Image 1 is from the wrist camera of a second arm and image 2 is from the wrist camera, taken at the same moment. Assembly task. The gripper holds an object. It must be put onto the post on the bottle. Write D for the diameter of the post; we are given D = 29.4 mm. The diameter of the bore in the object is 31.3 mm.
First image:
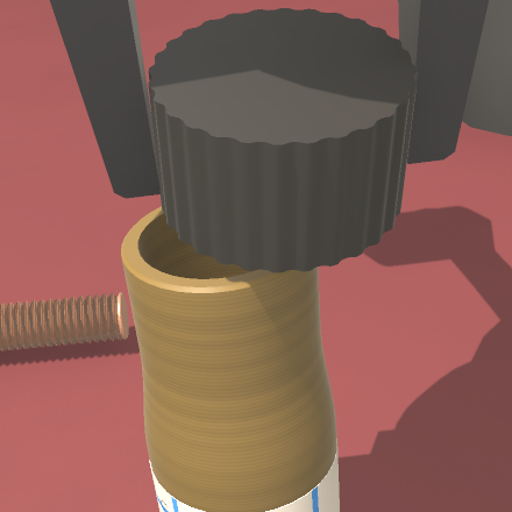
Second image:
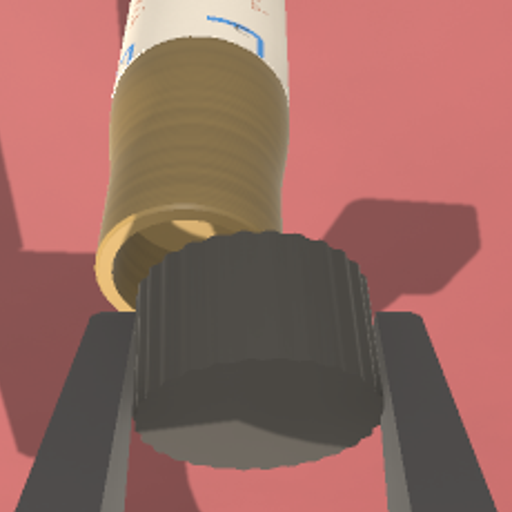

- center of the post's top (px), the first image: (217, 235)
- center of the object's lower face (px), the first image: (280, 193)
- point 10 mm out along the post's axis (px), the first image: (210, 174)
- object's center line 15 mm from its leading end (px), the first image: (281, 102)
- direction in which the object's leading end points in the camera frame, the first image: [0.04, 0.69, 0.72]
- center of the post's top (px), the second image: (189, 277)
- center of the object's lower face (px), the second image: (252, 301)
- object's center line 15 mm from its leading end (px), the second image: (257, 389)
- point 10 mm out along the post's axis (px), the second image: (186, 326)
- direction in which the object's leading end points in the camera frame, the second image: [-0.05, -0.83, 0.55]
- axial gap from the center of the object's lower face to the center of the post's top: 5.4 mm
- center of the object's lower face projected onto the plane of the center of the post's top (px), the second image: (252, 276)
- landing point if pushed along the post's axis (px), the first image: (282, 226)
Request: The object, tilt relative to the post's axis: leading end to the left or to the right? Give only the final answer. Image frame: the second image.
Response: left
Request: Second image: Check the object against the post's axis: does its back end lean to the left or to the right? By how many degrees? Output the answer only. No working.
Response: right, 3 deg
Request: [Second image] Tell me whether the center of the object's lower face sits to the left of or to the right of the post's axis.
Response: right
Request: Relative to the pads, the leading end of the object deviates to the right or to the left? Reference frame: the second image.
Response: left
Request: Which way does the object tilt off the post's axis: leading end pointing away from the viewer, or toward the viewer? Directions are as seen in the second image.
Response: toward
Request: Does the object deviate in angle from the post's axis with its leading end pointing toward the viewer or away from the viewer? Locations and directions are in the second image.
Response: toward
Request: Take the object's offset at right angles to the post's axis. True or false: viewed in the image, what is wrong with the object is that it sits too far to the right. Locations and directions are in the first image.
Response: True
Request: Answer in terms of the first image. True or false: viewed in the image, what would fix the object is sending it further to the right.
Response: False
